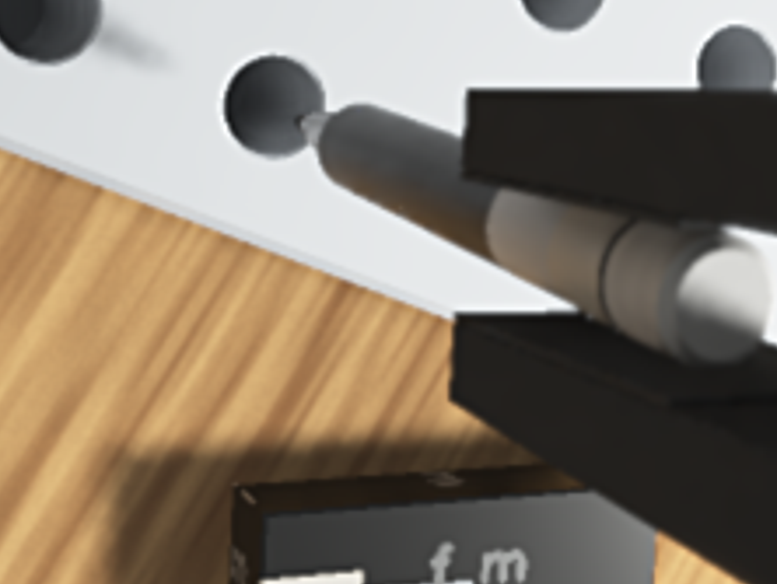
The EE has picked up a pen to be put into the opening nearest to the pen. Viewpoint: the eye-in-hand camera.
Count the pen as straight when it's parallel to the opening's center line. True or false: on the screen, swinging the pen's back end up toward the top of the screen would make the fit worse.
False

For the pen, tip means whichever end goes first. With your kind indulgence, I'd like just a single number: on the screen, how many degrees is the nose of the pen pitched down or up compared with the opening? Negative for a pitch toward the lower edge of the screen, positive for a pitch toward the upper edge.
+3.1°

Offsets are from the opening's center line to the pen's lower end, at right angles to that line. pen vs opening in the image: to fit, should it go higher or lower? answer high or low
high

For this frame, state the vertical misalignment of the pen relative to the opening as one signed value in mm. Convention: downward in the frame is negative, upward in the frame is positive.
-1.1 mm

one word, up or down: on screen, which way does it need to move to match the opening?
up
